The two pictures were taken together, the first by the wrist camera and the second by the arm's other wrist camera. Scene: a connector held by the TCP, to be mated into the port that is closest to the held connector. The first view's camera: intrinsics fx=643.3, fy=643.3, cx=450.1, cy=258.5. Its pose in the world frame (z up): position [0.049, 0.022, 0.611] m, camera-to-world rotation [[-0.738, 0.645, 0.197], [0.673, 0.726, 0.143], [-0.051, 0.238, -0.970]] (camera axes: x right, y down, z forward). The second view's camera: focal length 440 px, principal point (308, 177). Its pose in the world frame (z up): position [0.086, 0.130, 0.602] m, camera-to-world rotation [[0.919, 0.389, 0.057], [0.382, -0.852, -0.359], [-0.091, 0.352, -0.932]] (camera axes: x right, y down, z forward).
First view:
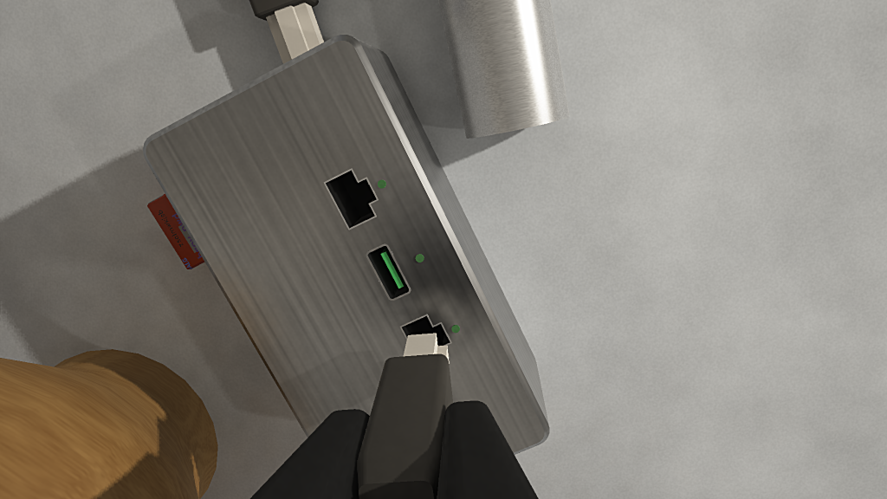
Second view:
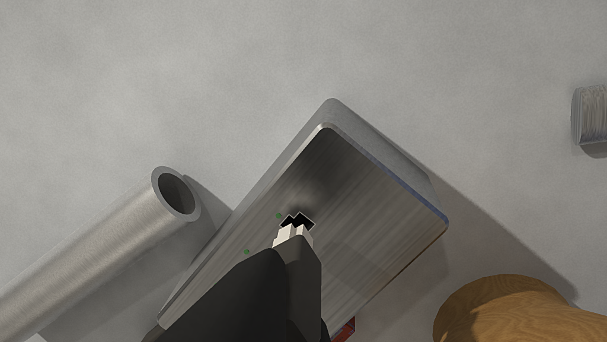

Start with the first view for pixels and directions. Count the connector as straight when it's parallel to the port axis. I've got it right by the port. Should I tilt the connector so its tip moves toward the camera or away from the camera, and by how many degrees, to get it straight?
Tip away from the camera, 4°
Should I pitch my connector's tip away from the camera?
Yes.
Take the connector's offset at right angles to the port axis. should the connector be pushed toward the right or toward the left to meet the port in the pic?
toward the left
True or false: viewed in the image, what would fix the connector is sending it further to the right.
False
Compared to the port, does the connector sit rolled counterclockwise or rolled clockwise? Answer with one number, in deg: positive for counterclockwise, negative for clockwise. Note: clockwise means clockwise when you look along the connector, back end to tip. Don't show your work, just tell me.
-21
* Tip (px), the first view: (424, 356)
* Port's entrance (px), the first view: (424, 342)
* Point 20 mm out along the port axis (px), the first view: (416, 375)
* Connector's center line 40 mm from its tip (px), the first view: (408, 459)
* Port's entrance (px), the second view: (296, 229)
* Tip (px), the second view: (293, 239)
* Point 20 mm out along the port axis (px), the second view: (289, 258)
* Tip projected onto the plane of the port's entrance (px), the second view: (296, 227)
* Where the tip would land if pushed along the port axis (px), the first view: (428, 343)
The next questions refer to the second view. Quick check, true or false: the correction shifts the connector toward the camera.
False
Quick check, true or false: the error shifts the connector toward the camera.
True
